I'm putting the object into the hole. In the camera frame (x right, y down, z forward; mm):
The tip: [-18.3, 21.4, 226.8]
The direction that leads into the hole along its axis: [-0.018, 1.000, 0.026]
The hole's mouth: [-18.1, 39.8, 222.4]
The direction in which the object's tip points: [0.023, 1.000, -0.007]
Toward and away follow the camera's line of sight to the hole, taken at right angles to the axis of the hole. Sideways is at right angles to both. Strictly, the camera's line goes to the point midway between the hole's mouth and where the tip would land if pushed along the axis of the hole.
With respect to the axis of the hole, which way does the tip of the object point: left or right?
Right
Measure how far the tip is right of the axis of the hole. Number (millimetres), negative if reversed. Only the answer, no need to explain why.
-0.1
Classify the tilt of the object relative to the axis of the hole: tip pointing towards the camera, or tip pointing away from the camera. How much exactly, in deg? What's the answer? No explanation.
Towards, 2.0°
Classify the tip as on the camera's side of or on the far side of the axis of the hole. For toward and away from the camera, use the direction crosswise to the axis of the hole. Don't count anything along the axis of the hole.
Far side
